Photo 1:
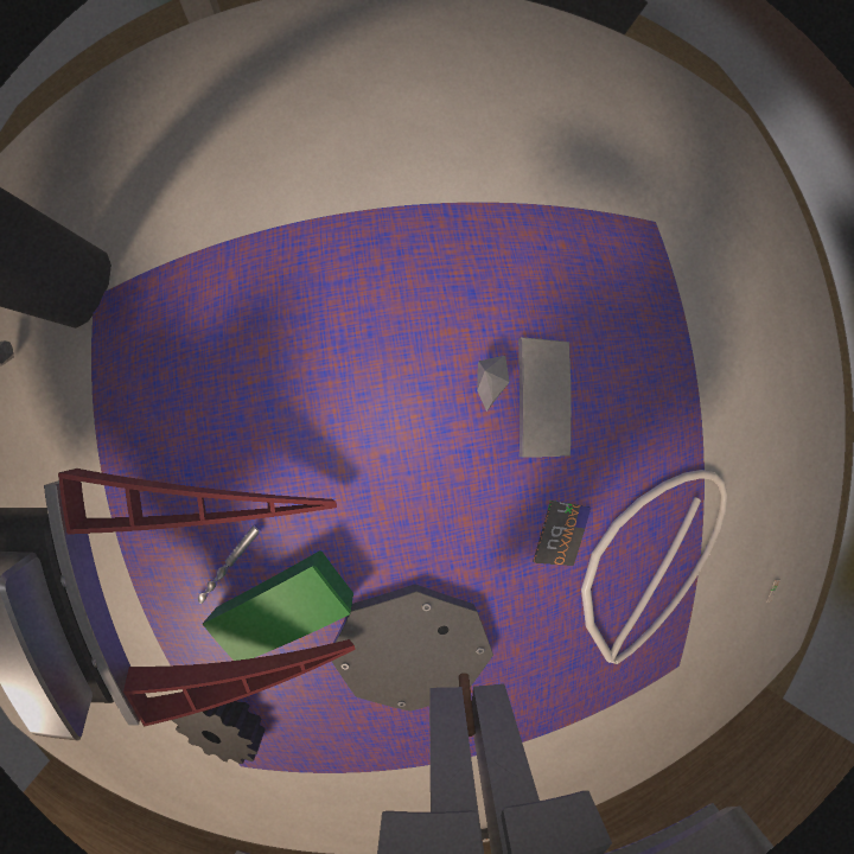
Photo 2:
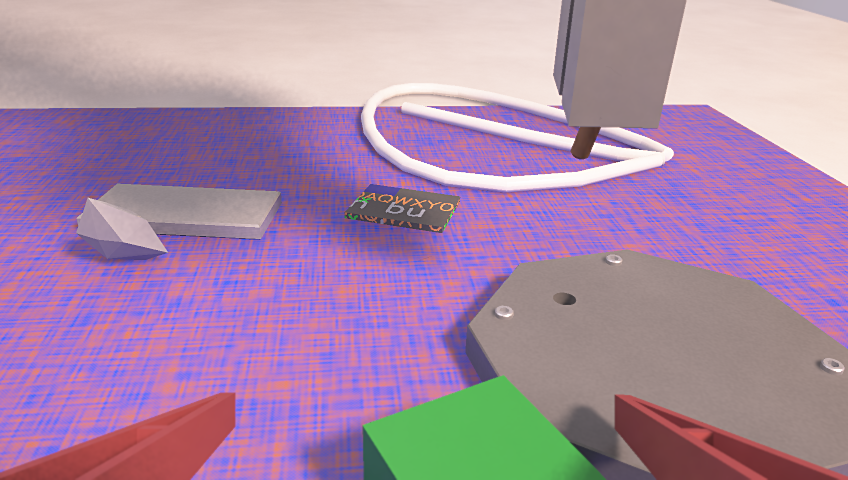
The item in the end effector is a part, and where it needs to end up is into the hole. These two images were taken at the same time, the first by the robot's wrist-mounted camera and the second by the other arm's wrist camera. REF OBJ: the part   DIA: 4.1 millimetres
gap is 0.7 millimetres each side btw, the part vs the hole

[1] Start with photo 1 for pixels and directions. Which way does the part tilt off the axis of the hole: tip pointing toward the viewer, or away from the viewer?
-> toward
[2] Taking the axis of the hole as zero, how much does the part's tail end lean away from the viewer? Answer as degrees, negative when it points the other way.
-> 9.8
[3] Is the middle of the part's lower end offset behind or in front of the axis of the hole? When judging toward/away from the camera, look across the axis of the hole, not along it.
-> in front
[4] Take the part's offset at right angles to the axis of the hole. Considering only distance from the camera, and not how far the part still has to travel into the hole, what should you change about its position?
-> Move it farther from the camera
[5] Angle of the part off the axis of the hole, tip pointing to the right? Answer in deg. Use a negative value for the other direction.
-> 9.3
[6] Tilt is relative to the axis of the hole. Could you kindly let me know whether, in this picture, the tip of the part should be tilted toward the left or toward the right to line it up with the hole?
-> The tip should be tilted toward the left.
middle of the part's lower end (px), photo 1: (463, 674)
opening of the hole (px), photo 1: (443, 630)
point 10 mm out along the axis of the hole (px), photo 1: (446, 642)
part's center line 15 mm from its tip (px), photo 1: (466, 705)
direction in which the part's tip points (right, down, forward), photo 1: [0.00, -0.22, 0.97]
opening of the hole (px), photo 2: (564, 298)
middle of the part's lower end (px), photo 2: (578, 156)
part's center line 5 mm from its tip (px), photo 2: (586, 135)
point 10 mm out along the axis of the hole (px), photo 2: (570, 262)
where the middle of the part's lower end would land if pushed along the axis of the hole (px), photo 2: (558, 293)
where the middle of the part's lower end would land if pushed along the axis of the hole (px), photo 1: (448, 627)
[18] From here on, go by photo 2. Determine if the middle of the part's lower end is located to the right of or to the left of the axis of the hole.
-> left
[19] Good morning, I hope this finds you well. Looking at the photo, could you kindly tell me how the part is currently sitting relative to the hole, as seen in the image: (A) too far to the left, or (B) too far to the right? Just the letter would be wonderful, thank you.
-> A
